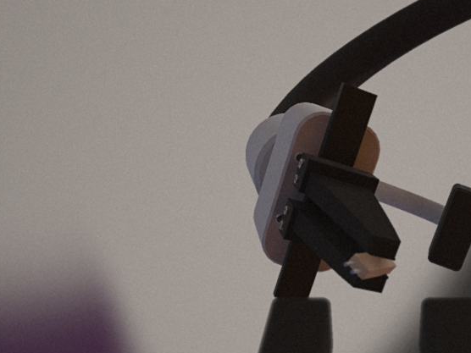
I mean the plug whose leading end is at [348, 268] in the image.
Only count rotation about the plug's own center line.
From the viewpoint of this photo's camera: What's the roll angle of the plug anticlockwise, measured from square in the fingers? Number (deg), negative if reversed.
-21
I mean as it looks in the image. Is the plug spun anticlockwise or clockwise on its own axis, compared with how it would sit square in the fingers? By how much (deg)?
21 deg clockwise
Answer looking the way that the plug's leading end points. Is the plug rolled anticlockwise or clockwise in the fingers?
anticlockwise
